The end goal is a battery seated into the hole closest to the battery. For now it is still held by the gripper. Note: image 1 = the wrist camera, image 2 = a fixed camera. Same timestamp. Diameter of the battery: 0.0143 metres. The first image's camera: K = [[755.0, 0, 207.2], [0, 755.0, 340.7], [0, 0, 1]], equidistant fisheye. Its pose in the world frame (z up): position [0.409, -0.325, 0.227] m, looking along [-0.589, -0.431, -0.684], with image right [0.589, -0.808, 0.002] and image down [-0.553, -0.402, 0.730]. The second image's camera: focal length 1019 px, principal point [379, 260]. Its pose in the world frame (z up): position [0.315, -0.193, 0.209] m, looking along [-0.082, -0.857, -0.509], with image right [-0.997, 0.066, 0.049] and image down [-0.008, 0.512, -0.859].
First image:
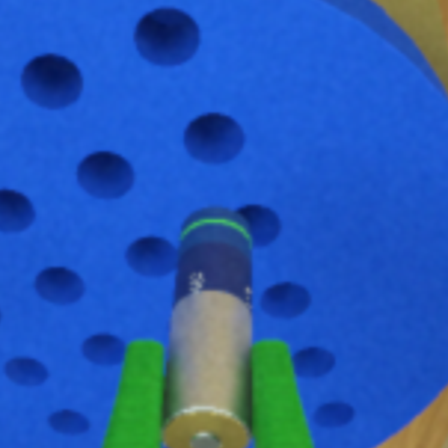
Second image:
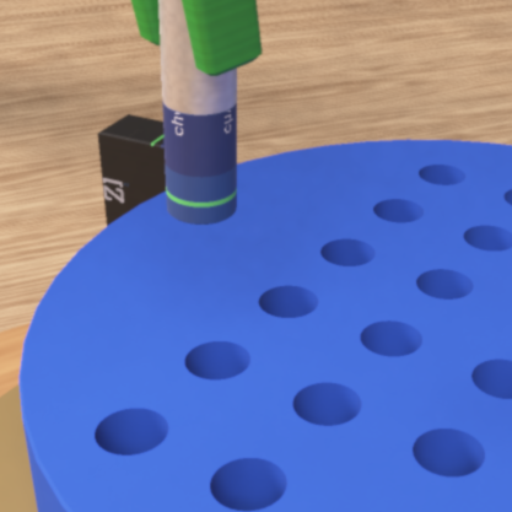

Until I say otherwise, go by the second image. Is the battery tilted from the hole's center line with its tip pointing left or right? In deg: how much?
Left, 1.3 degrees
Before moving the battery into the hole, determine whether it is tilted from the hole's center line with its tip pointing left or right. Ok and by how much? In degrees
Left, 1.3 degrees
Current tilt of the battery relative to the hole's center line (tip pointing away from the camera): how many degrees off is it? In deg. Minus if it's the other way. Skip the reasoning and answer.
2.0
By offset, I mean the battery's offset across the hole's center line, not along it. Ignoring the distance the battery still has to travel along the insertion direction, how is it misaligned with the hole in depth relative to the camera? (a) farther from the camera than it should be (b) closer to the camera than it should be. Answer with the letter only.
b
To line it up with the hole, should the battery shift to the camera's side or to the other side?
the other side
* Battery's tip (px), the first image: [215, 233]
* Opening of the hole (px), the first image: [213, 139]
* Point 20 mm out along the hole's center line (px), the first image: [214, 186]
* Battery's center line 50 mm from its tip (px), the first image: [205, 438]
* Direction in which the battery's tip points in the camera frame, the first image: [0.04, -0.73, 0.68]
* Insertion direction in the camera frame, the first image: [0.00, -0.73, 0.68]
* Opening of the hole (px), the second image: [217, 360]
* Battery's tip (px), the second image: [202, 208]
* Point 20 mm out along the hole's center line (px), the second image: [214, 285]
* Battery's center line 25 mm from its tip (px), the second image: [199, 96]
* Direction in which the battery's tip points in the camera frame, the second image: [-0.08, 0.84, 0.53]
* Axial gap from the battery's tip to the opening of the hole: 39.8 mm
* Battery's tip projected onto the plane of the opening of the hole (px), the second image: [208, 363]
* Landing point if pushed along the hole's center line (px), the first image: [214, 131]
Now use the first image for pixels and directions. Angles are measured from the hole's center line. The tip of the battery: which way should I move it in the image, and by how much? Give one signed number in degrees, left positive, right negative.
2.4°
